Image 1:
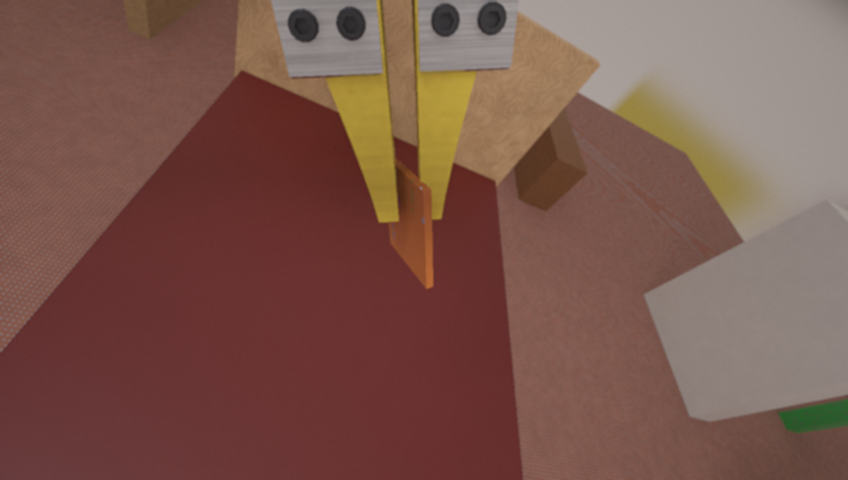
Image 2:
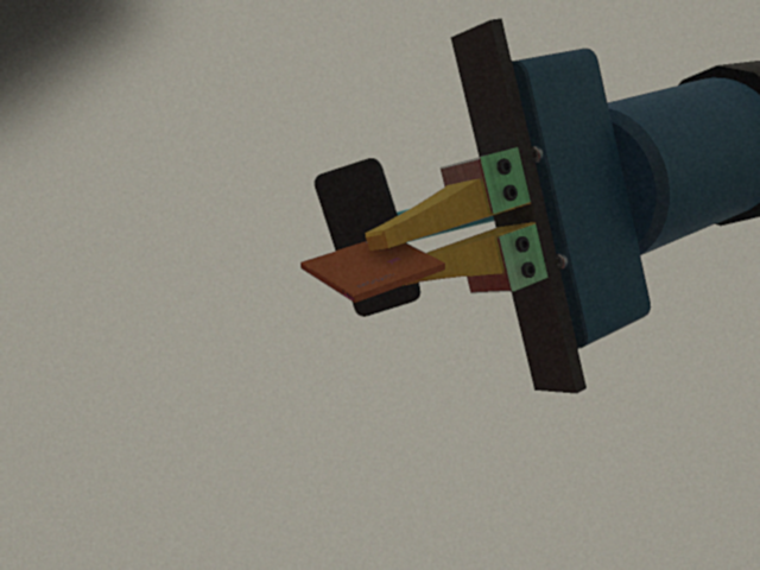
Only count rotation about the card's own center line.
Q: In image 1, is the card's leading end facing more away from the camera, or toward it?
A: Away
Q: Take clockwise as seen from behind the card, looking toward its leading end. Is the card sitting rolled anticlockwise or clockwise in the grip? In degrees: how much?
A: Anticlockwise, 26°
